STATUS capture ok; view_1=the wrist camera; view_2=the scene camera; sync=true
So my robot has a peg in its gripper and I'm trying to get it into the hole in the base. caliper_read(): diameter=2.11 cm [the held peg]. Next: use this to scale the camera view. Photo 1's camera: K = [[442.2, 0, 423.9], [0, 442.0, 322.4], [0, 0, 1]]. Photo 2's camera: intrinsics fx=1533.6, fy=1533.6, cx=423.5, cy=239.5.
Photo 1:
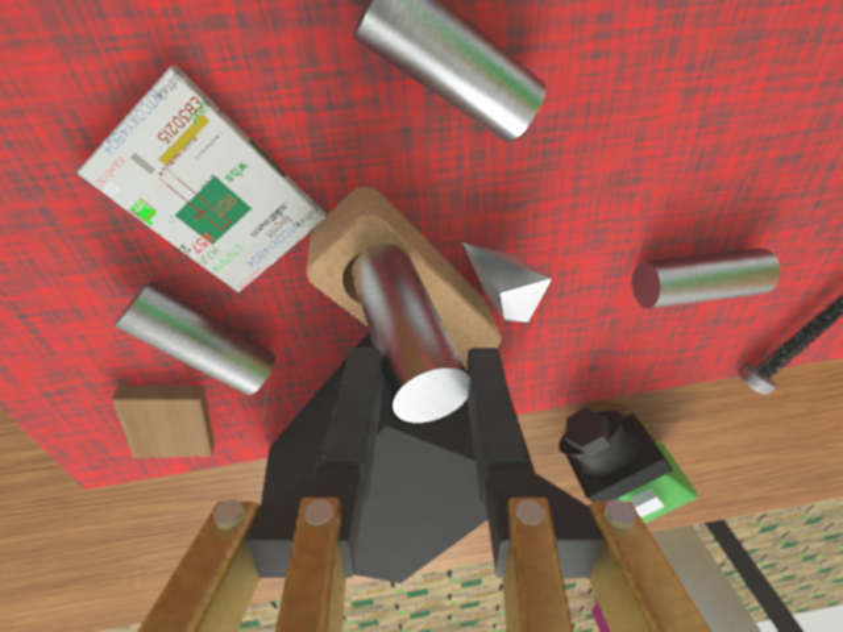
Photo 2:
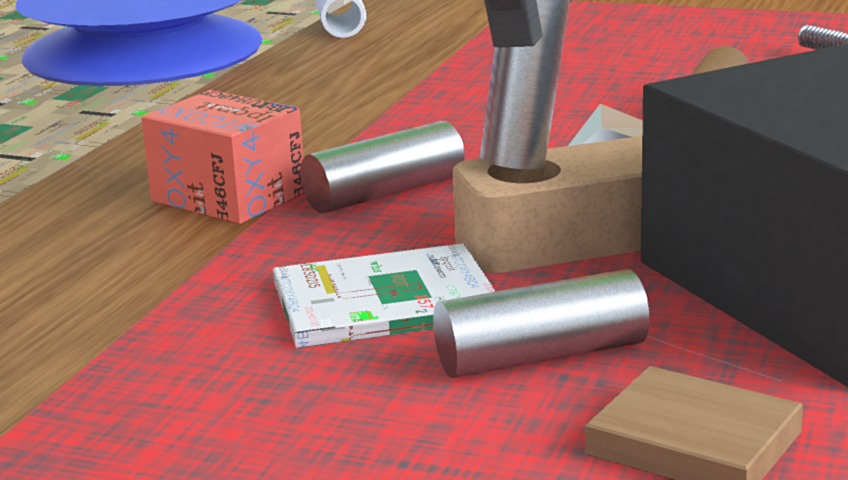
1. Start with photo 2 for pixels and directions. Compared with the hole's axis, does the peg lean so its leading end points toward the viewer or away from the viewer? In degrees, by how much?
6° toward
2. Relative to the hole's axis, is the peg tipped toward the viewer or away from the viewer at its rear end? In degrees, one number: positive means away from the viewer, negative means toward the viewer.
6
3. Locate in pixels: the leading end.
[512, 160]
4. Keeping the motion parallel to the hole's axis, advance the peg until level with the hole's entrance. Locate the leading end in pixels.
[512, 166]
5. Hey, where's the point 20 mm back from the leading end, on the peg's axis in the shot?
[521, 99]
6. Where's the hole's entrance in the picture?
[524, 170]
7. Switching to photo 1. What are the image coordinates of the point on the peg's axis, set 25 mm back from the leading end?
[401, 318]
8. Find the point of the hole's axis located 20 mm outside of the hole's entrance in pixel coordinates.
[380, 312]
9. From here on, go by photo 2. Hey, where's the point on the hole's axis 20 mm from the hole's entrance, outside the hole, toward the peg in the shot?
[523, 110]
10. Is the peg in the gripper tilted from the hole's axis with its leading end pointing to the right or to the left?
Left
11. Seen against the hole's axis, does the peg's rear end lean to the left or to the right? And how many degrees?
9° right
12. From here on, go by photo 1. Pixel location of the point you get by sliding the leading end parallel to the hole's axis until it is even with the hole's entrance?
[382, 267]
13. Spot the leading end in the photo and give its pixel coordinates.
[382, 270]
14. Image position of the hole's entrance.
[376, 279]
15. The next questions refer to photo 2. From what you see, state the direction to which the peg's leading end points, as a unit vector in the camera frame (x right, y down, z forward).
[-0.12, 0.95, 0.30]
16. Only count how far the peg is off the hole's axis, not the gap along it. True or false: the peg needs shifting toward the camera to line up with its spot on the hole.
True
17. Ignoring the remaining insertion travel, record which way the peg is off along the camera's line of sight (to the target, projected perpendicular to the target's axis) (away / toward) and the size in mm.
Away, 4 mm
